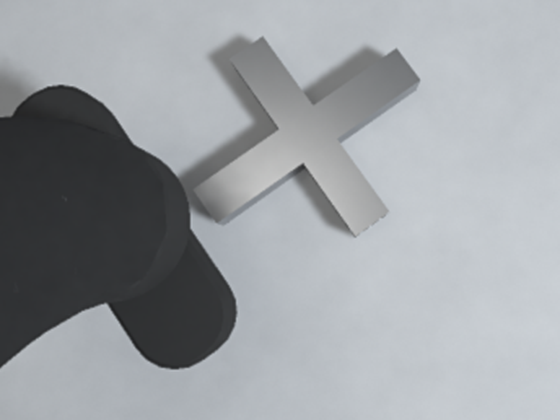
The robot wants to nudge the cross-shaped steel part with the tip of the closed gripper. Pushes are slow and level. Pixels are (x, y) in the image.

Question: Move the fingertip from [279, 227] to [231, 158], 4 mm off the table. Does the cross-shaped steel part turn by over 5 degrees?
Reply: Yes

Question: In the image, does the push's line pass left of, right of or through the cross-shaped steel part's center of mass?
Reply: Left of it

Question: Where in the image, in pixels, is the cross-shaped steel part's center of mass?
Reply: [309, 137]

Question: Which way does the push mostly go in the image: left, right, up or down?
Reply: up
